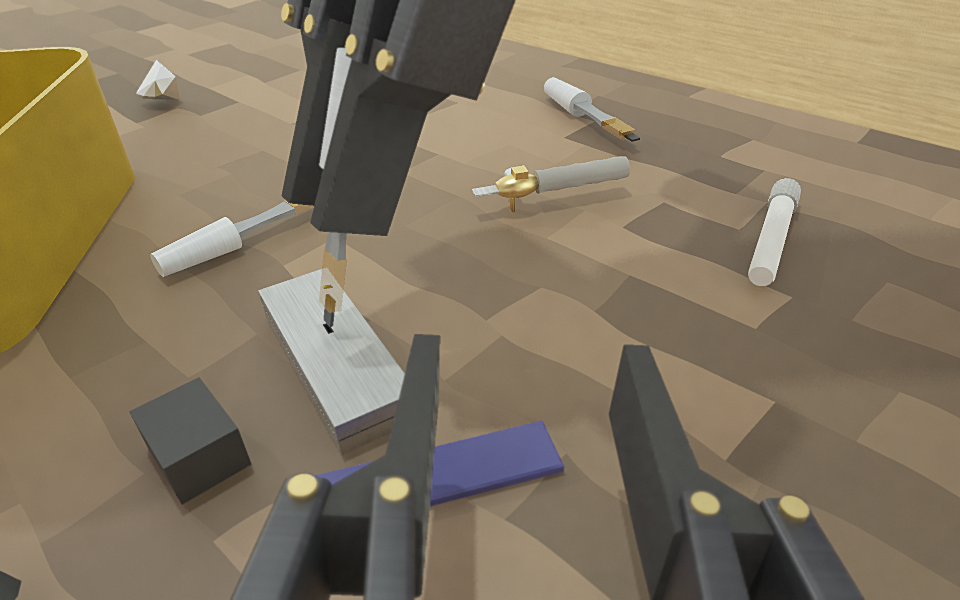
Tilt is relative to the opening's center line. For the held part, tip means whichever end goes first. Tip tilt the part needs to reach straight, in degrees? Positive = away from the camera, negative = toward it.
+7°
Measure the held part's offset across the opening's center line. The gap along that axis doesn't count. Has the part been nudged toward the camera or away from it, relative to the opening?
Toward it
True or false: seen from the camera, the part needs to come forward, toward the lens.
False
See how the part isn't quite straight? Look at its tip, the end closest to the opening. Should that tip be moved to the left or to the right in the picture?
Right
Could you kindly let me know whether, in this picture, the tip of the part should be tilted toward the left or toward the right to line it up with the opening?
The tip should be tilted toward the right.
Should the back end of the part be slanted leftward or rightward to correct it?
It should be slanted leftward.
